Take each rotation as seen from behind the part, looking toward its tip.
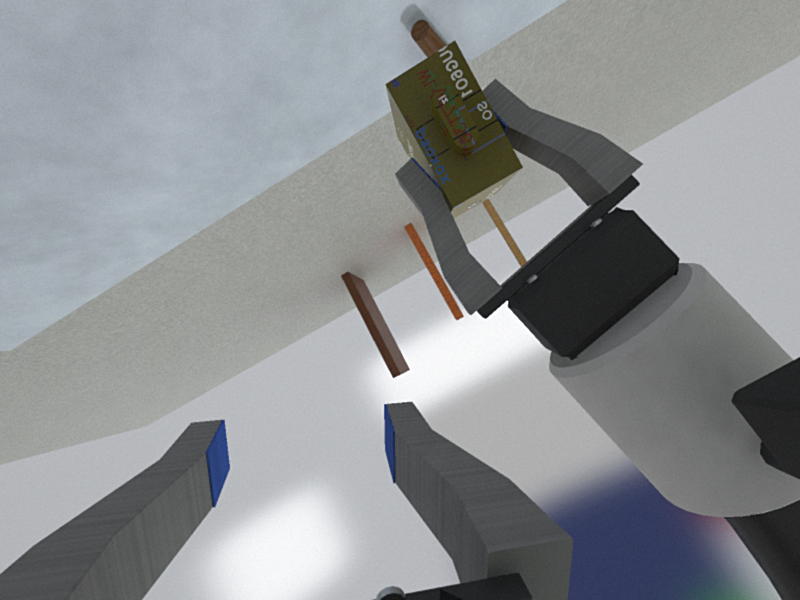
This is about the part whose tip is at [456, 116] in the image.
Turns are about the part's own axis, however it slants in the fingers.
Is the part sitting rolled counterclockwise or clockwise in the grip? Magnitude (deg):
12.9 degrees counterclockwise

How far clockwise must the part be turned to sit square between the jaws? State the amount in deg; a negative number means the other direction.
12.9
